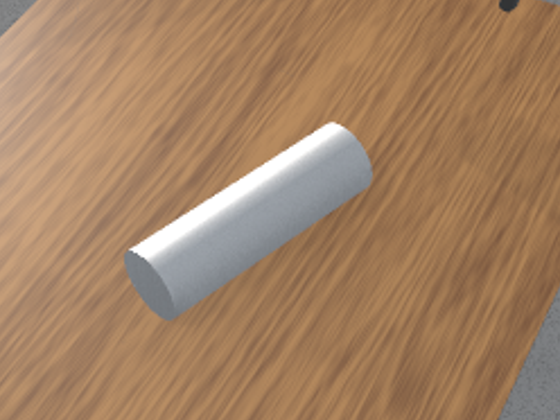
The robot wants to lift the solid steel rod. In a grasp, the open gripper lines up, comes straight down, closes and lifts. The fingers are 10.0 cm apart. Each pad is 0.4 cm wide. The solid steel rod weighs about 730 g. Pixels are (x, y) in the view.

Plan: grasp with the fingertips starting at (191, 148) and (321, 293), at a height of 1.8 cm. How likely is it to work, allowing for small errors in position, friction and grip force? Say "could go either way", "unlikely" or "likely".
could go either way
